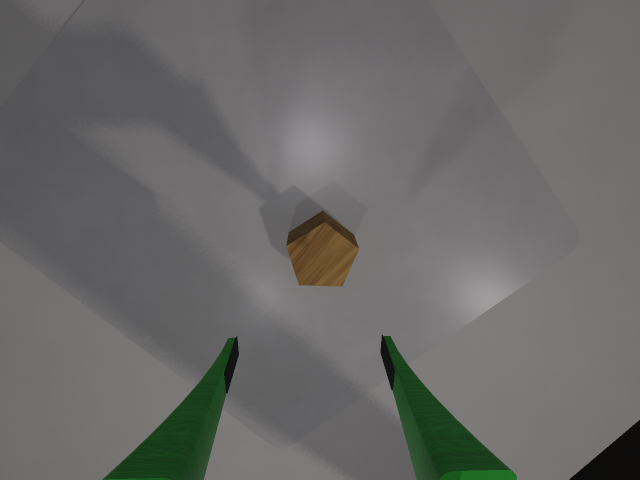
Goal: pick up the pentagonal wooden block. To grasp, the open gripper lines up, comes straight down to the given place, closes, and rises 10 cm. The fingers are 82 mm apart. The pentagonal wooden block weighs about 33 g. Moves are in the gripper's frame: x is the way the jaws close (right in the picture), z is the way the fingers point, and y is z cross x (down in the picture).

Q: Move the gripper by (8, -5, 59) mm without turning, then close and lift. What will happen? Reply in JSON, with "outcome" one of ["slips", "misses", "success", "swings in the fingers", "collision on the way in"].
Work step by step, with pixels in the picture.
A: Open fingertips: (264, 287) and (375, 287)
Their height above the table: 34 mm
Way in: clear.
Between the pads: nothing. They close 4 mm short of it.
Answer: {"outcome": "misses"}

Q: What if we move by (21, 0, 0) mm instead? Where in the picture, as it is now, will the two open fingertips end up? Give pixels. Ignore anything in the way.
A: (274, 345) and (416, 343)

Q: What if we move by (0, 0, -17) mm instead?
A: (232, 365) and (387, 363)

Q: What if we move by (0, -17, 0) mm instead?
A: (236, 319) and (383, 318)

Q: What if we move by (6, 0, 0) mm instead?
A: (248, 344) and (390, 343)

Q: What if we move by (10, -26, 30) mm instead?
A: (259, 280) and (389, 280)

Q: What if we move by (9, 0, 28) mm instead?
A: (260, 317) and (386, 316)

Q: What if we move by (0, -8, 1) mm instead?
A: (237, 332) and (381, 331)
